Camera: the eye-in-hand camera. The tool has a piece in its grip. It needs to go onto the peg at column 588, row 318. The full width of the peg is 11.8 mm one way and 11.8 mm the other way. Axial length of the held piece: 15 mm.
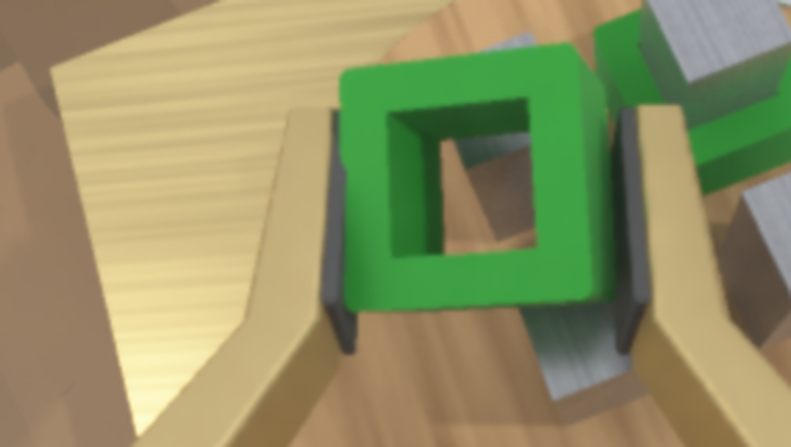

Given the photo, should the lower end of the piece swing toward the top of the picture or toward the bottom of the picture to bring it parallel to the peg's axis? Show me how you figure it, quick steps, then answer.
Lower end at (505, 198)
10 mm back along its center line: (477, 186)
If it were straight, that would be at (493, 165)
The difference has a component of 18.8 px toward the bottom of the picture
At about 11.06 px/mm, that's 18.8 / 11.06 = 1.7 mm
Its upper end leans asin(1.7 / 10) = 10° that way, so its lower end points toward the top of the picture
So: Down
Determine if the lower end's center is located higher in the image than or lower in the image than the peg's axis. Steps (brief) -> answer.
Lower end at (505, 198), peg at (588, 318)
Gap along the axis ≈ 4.5 mm
Pushed straight on, it lands at (509, 211)
Its miss has a component of 108.9 px toward the top of the picture
Scale that way ≈ 10.1 px/mm
Offset = 108.9 / 10.1 = 10.8 mm
So: Higher
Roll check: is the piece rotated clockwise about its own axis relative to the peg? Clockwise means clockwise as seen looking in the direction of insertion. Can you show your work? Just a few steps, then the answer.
Across its lower end, its midline runs from (499, 93) to (511, 307)
Matched to the peg, that would run from (465, 102) to (546, 299)
So it's rolled about 19° clockwise
So: Yes
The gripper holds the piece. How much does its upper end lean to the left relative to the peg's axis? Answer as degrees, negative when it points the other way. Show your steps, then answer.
Lower end at (505, 198)
10 mm back along its center line: (477, 186)
If it were straight, that would be at (493, 165)
The difference has a component of 16.8 px to the left
At about 11.54 px/mm, that's 16.8 / 11.54 = 1.5 mm
Its upper end leans asin(1.5 / 10) = 9° that way, so its lower end points to the right
So: 9
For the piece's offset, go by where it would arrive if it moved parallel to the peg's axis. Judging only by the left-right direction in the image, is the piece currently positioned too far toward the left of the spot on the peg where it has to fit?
Yes
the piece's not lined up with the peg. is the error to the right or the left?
to the left
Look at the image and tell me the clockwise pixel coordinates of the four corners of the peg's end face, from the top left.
(508, 284), (621, 239), (671, 353), (553, 400)
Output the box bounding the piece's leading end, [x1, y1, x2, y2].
[399, 81, 621, 313]
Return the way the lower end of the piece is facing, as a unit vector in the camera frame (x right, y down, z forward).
[0.27, 0.15, 0.95]
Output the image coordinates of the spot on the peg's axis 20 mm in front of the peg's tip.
(580, 272)
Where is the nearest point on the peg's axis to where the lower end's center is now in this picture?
(586, 309)
